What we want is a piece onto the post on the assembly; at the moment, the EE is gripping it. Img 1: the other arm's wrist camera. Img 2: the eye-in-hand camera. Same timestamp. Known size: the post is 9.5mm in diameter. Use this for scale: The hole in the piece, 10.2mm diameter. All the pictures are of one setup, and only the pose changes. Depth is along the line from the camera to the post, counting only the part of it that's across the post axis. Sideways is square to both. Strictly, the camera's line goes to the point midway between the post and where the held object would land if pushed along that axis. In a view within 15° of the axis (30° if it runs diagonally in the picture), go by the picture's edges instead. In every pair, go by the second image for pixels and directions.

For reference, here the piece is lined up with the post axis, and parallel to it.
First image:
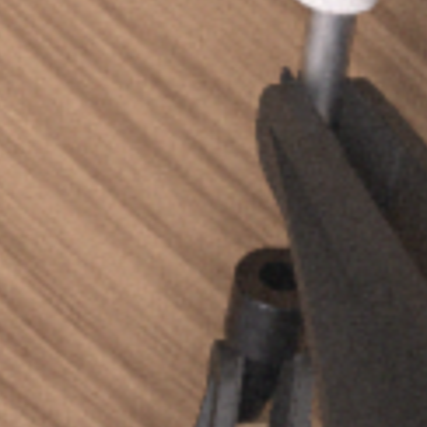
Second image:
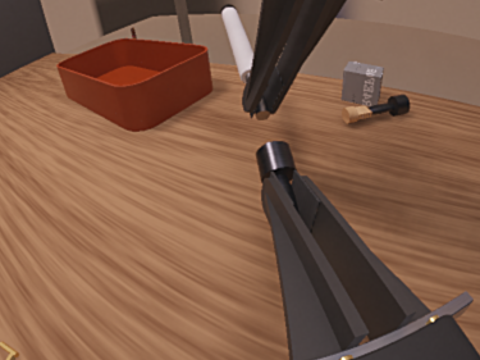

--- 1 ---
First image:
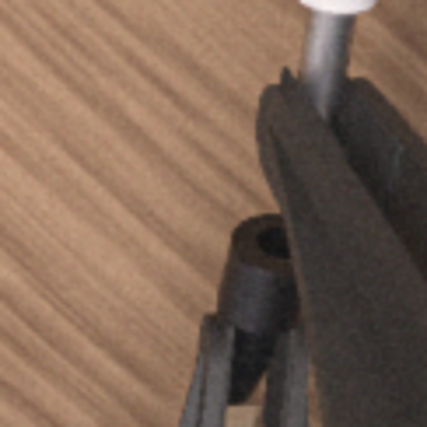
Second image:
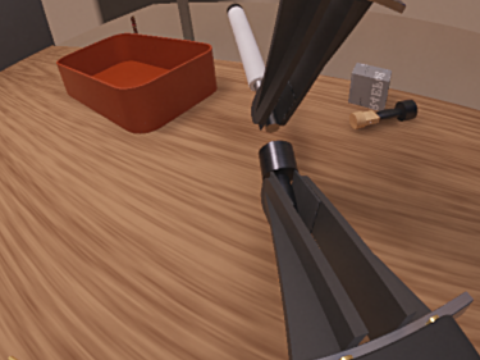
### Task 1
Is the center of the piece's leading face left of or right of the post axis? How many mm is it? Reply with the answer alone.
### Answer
1.7 mm left

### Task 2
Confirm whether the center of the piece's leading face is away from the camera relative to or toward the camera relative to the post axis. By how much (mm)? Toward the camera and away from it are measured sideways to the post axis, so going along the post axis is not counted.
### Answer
2.1 mm toward

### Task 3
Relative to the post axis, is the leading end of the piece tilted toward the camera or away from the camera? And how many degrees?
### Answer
1.9° away

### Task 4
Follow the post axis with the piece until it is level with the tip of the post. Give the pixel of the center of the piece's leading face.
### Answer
(269, 127)

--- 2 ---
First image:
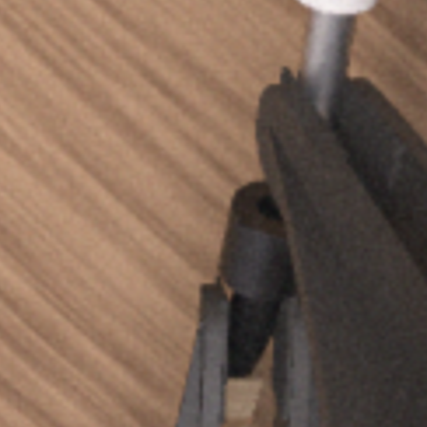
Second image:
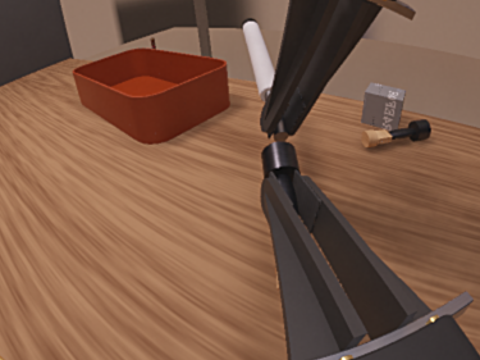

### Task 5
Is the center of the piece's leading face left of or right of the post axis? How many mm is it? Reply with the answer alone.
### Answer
3.7 mm left

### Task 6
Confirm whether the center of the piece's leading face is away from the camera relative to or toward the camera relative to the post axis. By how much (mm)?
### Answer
1.0 mm away

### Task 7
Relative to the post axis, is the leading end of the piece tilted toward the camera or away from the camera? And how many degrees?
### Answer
1.9° away

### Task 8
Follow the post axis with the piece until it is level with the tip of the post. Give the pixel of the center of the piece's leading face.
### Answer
(275, 139)

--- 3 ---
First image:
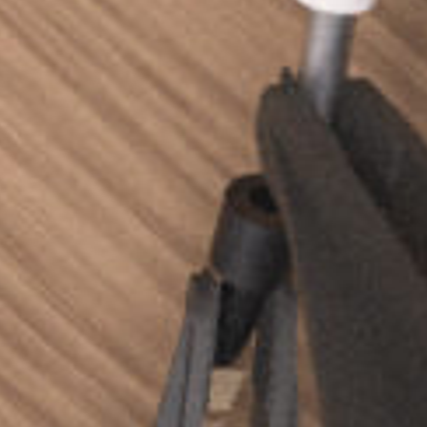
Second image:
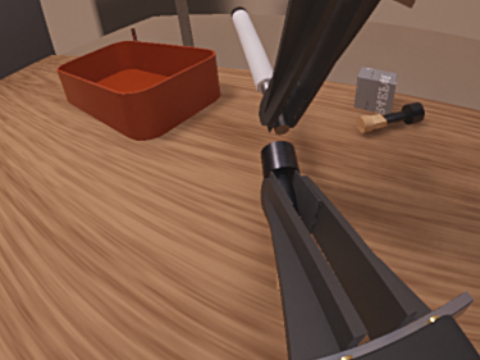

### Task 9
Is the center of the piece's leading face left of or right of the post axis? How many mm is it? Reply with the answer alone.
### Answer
6.3 mm left

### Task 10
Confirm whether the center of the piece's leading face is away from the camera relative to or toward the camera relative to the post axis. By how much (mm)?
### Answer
3.9 mm away

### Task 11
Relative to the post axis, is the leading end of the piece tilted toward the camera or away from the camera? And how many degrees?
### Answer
3.3° away

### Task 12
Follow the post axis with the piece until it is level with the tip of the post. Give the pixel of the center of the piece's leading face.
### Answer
(273, 136)

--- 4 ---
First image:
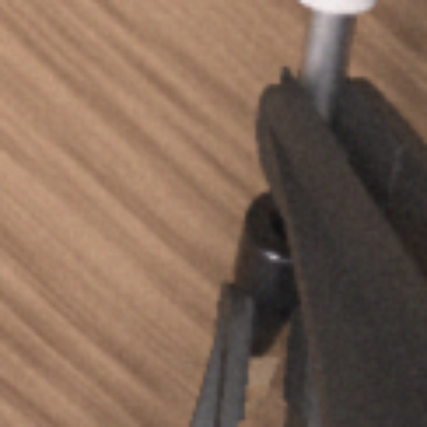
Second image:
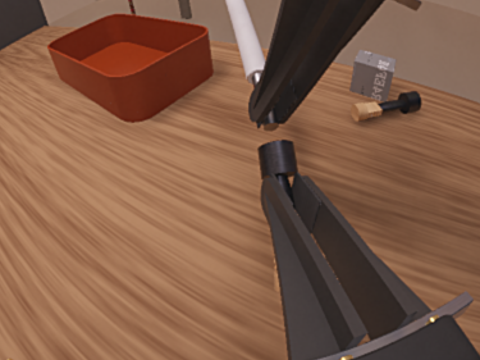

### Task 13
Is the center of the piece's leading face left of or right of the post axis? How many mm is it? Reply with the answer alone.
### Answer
0.0 mm

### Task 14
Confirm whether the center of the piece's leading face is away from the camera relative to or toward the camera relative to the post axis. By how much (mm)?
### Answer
0.0 mm

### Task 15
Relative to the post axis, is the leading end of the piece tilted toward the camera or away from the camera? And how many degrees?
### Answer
10.4° toward

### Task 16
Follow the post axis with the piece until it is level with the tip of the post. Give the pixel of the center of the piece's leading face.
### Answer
(271, 127)
